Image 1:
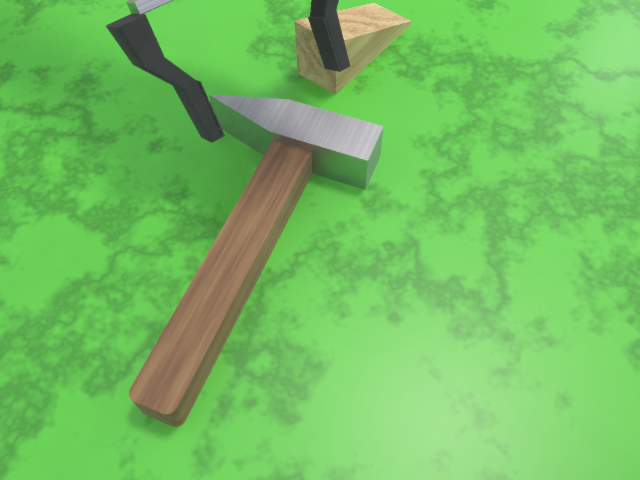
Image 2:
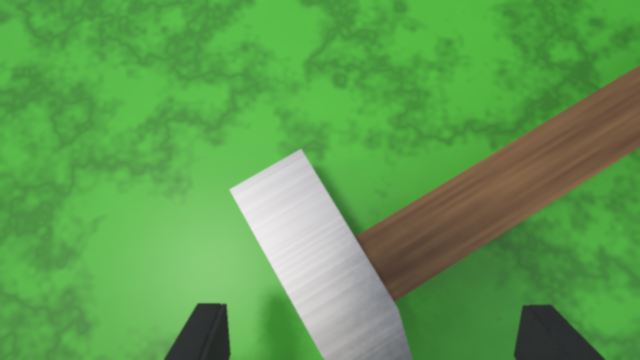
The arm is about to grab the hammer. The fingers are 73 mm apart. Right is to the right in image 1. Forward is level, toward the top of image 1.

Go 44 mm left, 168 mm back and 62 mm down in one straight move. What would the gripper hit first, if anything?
The hammer
